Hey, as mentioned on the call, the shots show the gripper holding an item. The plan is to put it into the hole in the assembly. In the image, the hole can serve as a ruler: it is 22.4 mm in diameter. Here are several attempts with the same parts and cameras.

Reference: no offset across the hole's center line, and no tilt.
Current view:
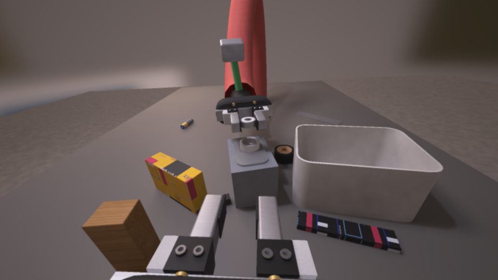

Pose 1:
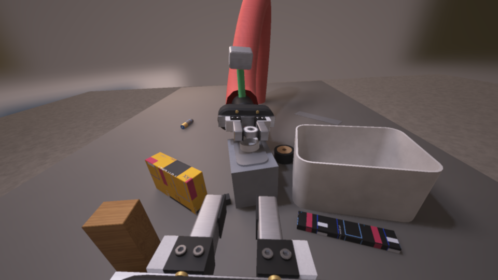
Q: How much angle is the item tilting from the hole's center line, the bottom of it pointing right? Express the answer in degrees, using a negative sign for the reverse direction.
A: -6
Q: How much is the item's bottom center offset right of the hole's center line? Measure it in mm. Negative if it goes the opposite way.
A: 2.0
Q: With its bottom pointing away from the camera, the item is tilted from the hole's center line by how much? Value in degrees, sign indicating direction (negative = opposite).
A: -1

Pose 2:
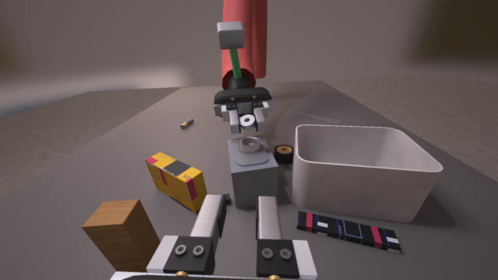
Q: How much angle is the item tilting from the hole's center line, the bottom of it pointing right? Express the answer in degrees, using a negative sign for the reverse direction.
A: 10
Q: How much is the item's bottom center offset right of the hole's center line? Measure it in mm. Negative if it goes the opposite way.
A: 0.1
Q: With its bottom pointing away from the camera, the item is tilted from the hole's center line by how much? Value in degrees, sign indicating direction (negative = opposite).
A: 23

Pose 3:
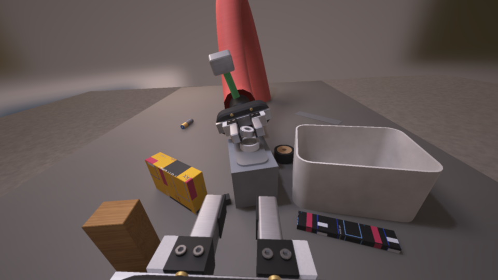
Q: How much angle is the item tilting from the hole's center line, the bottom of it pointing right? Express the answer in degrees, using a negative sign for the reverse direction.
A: -12
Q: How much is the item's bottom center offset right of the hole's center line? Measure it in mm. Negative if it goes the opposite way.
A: -3.6
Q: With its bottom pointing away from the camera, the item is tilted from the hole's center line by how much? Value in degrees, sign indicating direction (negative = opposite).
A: -1

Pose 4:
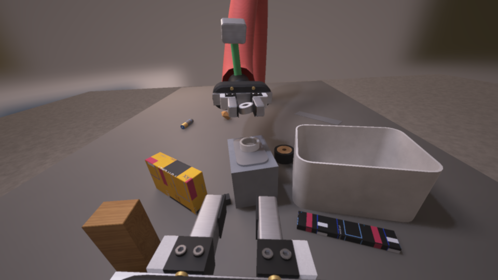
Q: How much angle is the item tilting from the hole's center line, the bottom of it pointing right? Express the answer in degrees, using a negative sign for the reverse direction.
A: 9
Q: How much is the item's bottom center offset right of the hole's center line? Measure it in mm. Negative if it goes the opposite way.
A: -1.1
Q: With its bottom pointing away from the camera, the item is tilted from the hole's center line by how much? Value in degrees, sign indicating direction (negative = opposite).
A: 1

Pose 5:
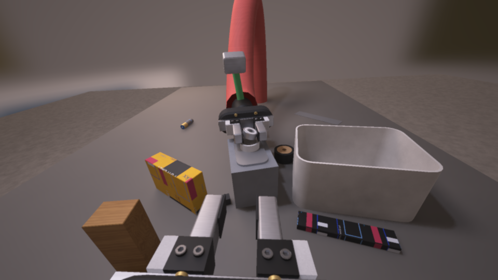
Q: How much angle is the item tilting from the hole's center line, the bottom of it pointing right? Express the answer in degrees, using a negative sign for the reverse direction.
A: -20
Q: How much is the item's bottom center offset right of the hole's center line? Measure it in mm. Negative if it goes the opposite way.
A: -0.2
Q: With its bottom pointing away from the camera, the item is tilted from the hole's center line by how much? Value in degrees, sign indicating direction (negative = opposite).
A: 3
